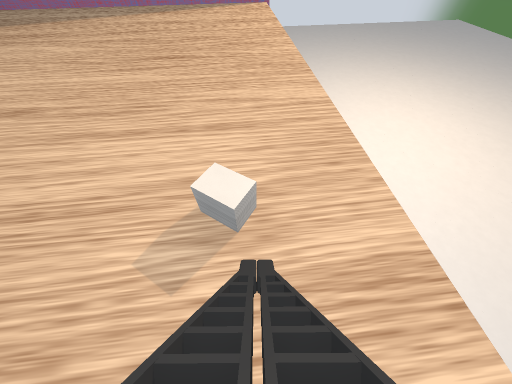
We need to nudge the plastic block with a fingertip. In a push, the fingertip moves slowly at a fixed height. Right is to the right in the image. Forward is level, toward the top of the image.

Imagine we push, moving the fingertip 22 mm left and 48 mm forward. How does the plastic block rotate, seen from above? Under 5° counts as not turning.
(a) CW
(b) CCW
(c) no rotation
c
